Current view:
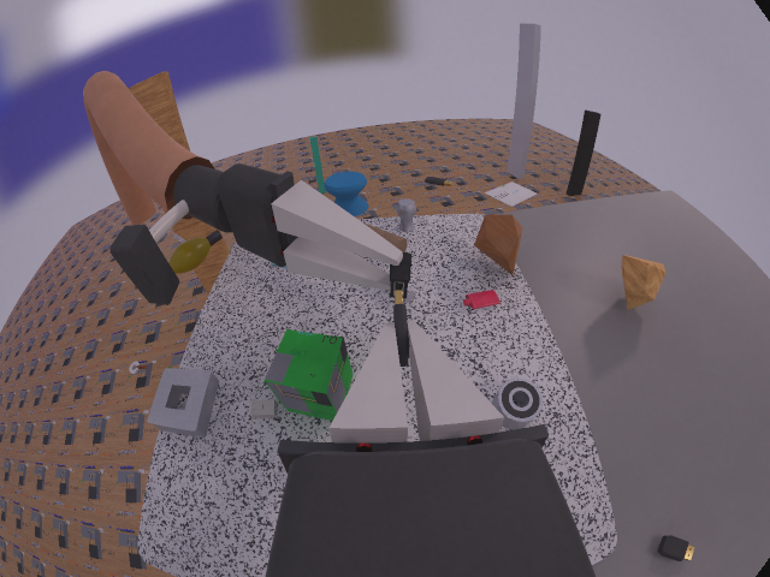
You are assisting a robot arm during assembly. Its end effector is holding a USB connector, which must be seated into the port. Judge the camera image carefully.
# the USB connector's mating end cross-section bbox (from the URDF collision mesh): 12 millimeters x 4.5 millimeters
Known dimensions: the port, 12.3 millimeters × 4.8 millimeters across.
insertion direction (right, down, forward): [0.11, -0.77, 0.63]
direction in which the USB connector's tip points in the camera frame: [-0.01, -0.77, 0.64]
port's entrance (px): [398, 289]
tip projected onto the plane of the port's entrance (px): [398, 289]
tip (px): [398, 296]
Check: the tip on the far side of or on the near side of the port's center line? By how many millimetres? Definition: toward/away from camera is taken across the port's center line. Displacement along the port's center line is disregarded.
0.0 mm
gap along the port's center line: 5.7 mm
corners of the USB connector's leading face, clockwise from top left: [394, 290], [402, 289], [401, 301], [394, 302]
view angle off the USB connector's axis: 52°
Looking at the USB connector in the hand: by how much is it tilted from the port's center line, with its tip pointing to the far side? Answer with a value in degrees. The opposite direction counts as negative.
1
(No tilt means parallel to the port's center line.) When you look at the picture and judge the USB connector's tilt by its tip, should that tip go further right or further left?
The tip should go further right.
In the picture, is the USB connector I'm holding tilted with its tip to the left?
Yes
